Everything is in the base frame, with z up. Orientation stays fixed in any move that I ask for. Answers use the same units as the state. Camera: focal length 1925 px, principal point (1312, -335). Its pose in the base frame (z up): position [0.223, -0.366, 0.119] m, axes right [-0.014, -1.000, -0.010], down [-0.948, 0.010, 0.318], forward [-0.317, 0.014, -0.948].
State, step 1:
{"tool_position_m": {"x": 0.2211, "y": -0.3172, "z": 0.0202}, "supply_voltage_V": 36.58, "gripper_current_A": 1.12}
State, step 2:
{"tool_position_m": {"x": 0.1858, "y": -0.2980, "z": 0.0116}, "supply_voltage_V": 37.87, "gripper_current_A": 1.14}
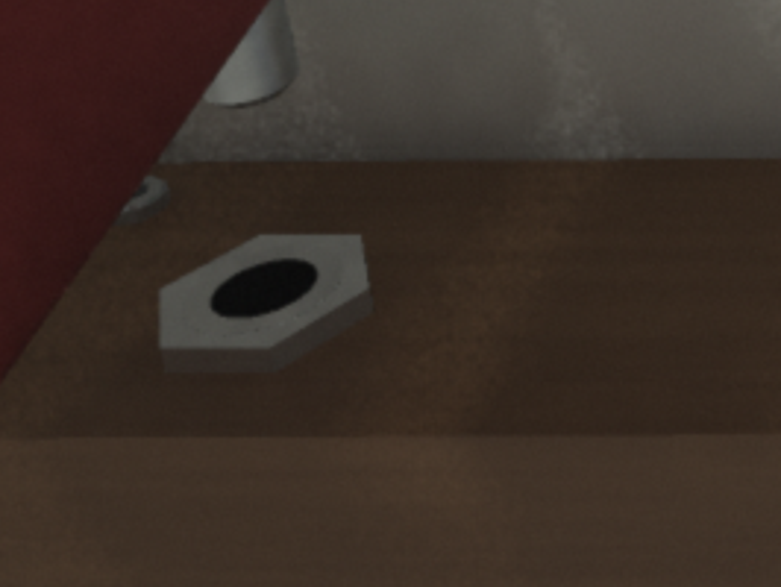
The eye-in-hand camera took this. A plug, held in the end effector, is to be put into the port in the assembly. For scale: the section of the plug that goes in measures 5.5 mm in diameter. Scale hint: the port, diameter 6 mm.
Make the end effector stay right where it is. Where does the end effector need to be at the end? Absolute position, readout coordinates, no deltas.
{"x": 0.1858, "y": -0.2980, "z": 0.0116}
